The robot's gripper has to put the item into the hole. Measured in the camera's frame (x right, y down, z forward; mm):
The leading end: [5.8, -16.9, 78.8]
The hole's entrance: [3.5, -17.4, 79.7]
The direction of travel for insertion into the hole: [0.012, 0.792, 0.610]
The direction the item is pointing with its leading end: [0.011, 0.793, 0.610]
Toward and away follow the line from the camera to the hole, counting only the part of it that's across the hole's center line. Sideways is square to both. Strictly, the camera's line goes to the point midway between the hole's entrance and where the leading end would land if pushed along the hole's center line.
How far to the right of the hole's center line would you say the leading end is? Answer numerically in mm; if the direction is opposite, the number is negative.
2

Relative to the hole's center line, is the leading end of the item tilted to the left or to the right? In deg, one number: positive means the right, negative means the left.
0

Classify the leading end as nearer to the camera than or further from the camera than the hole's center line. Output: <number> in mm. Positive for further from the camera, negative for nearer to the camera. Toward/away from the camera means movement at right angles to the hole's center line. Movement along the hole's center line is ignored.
-1
